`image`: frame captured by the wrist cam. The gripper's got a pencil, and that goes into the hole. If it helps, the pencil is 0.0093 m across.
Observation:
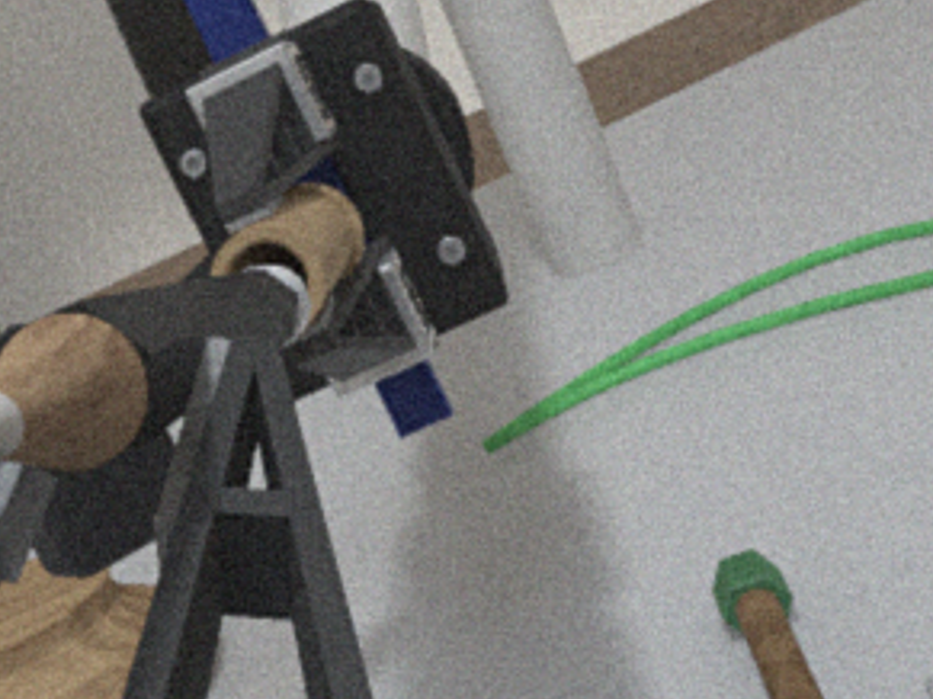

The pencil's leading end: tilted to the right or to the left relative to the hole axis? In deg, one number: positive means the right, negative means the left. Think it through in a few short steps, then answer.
Leading end at (270, 305)
50 mm back along its center line: (198, 336)
If it were straight, that would be at (184, 409)
The difference has a component of 13.9 px to the right
At about 12.52 px/mm, that's 13.9 / 12.52 = 1.1 mm
Its rear end leans asin(1.1 / 50) = 1° that way, so its leading end points to the left
Answer: -1
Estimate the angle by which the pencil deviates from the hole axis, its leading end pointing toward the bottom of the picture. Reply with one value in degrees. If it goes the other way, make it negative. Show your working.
Leading end at (270, 305)
50 mm back along its center line: (198, 336)
If it were straight, that would be at (184, 409)
The difference has a component of 72.4 px toward the top of the picture
At about 12.44 px/mm, that's 72.4 / 12.44 = 5.8 mm
Its rear end leans asin(5.8 / 50) = 7° that way, so its leading end points toward the bottom of the picture
Answer: +7
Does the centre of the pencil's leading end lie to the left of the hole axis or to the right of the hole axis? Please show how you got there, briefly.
Leading end at (270, 305), hole at (267, 283)
Gap along the axis ≈ 14.8 mm
Pushed straight in, it lands at (286, 286)
Its miss has a component of 19.8 px to the right
Scale that way ≈ 7.97 px/mm
Offset = 19.8 / 7.97 = 2.5 mm
Answer: right
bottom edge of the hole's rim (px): (267, 324)
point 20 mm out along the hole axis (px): (241, 310)
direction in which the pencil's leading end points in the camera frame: [0.07, -0.02, 1.00]
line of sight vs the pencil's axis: 7°
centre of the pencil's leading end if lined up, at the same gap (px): (249, 303)
